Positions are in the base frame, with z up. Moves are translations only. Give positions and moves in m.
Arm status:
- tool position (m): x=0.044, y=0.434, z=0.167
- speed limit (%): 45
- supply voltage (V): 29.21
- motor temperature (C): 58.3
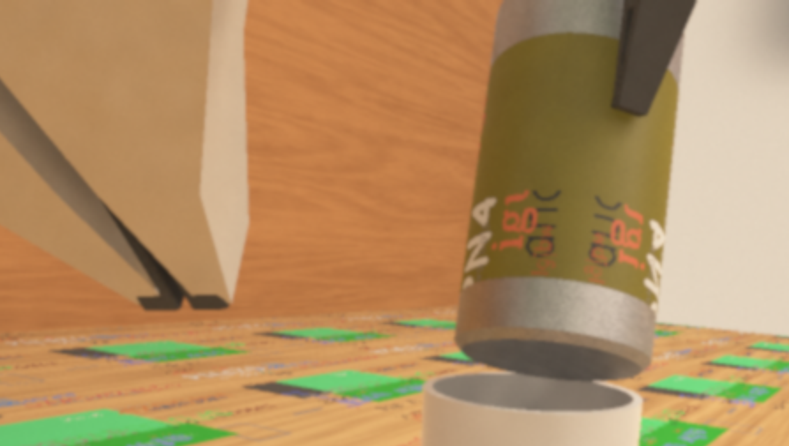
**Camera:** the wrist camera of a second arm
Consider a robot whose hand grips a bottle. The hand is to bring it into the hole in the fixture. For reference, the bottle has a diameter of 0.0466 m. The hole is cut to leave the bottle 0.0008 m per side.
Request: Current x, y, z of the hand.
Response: x=0.044, y=0.434, z=0.167
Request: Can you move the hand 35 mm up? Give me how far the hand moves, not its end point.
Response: x=0.000, y=0.000, z=0.035
